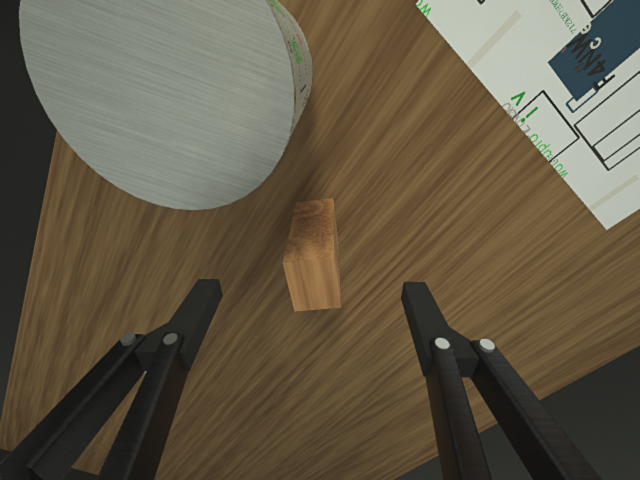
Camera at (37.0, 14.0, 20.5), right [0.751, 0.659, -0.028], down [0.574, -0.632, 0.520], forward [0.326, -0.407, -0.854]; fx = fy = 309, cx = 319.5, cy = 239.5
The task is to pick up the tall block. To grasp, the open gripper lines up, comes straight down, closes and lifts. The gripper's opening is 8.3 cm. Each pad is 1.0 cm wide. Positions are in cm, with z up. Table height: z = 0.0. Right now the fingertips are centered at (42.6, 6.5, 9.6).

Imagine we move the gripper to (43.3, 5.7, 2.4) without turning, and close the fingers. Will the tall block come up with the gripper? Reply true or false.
true
